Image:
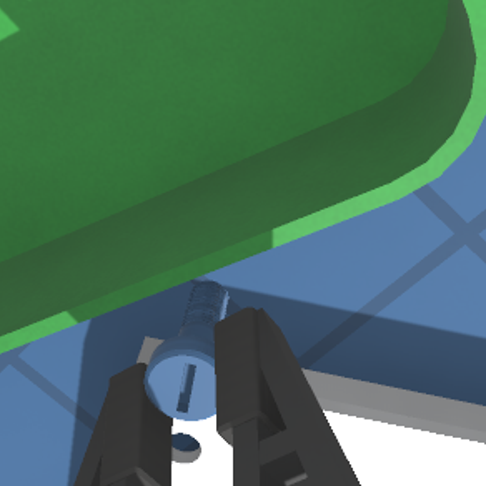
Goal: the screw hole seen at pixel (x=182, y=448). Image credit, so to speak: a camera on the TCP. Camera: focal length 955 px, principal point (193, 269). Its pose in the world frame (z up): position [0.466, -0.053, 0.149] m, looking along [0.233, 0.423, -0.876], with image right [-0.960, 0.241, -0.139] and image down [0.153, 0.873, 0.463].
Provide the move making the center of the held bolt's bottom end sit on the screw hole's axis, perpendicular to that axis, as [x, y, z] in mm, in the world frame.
[14.2, 33.6, 0.0]

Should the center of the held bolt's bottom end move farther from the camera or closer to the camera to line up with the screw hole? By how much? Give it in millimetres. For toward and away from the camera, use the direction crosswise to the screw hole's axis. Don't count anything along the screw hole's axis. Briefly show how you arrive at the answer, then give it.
Tip at (209, 296), screw hole at (182, 448)
Gap along the axis ≈ 7.8 mm
Pushed straight in, it lands at (215, 272)
Its miss has a component of 178.3 px closer to the camera
Scale that way ≈ 4.89 px/mm
Offset = 178.3 / 4.89 = 36.5 mm
Final answer: Farther, 36.5 mm

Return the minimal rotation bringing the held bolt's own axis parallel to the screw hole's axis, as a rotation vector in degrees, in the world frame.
[0, 0, 0]

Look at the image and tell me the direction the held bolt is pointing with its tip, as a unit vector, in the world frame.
[0.00, 0.00, -1.00]

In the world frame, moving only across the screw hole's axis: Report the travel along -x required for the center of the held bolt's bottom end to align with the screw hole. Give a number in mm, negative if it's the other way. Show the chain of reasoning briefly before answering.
Move right ≈ 1.6 mm, along [-0.90, 0.43, 0.00]
Move farther from the camera ≈ 36.4 mm, along [0.43, 0.90, 0.00]
x: 1.6 × -0.9 + 36.4 × 0.43 = 14.2 mm
Final answer: -14.2

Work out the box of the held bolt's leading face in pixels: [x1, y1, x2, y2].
[190, 279, 228, 312]

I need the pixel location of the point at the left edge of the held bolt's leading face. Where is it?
(191, 291)

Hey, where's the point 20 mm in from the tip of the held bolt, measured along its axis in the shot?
(191, 368)

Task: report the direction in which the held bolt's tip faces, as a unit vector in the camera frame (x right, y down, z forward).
[0.14, -0.46, 0.88]

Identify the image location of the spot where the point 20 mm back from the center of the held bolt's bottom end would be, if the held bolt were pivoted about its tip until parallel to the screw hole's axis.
(191, 368)
